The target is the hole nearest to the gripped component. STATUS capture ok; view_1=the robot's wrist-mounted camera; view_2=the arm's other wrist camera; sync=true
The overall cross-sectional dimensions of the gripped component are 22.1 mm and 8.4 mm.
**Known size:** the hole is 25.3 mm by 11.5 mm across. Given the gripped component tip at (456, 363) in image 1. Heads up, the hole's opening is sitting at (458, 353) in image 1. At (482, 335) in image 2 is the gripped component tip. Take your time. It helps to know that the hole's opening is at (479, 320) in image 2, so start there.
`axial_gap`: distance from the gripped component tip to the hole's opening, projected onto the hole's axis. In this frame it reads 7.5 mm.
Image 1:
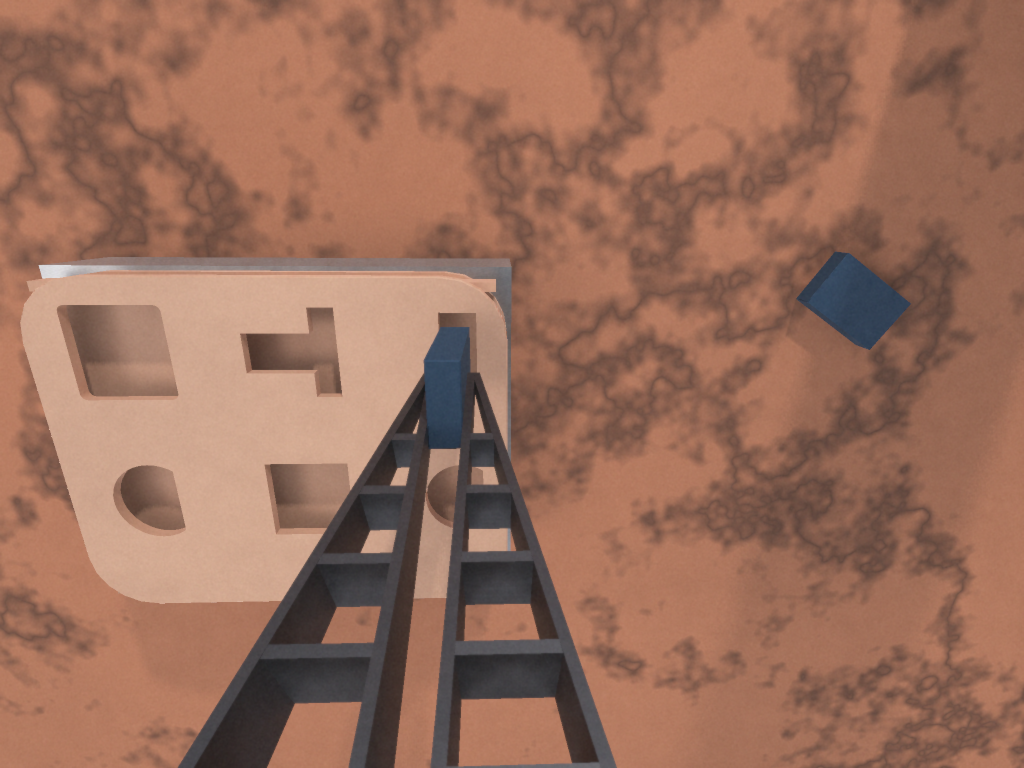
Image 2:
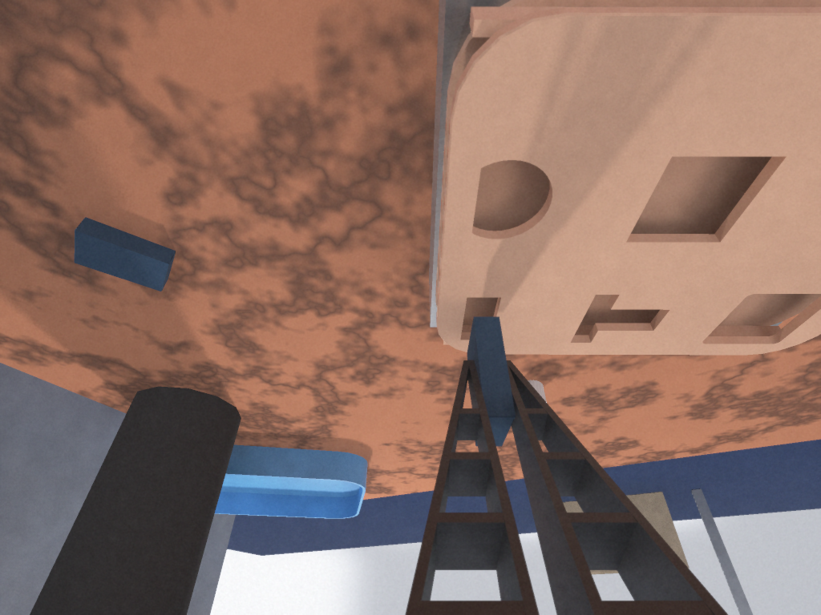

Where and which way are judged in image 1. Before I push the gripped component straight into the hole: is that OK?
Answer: Yes. It's lined up and straight, so slide it straight in.
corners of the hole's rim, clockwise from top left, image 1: (437, 312), (476, 312), (477, 391), (441, 391)
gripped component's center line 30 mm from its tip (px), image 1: (446, 399)
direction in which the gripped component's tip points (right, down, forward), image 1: [-0.03, -0.32, 0.95]
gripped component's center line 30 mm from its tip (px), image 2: (492, 417)
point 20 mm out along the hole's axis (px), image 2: (485, 368)
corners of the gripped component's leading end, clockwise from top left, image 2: (473, 315), (499, 315), (489, 352), (466, 352)
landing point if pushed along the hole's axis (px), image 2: (479, 318)
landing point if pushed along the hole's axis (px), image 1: (458, 356)
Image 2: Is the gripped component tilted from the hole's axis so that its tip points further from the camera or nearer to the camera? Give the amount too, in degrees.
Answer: 0 degrees
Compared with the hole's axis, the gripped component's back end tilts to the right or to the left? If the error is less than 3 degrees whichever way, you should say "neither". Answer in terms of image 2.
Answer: neither
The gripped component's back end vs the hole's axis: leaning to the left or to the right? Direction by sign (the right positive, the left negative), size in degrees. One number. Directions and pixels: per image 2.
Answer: 0
